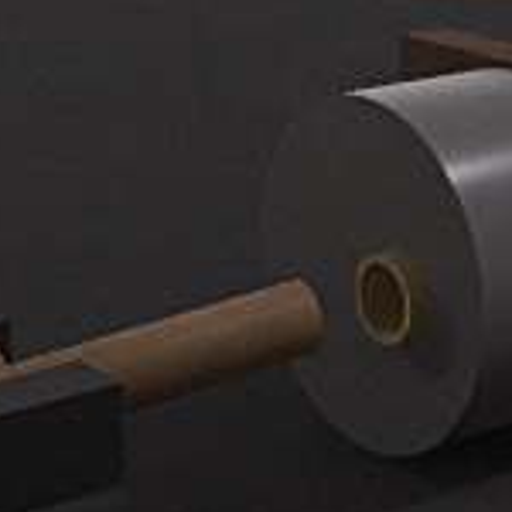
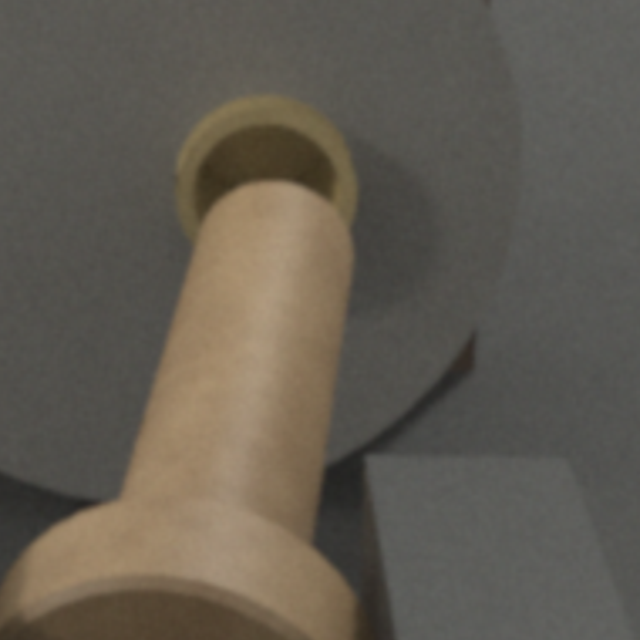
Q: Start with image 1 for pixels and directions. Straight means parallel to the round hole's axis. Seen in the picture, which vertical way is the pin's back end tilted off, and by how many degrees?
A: Down, 2°
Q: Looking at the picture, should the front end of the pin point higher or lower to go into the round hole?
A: lower
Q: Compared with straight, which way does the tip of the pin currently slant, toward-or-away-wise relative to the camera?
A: Toward the camera
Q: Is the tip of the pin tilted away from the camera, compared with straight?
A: No
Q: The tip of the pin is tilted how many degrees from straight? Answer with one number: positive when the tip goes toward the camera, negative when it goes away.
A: +9°
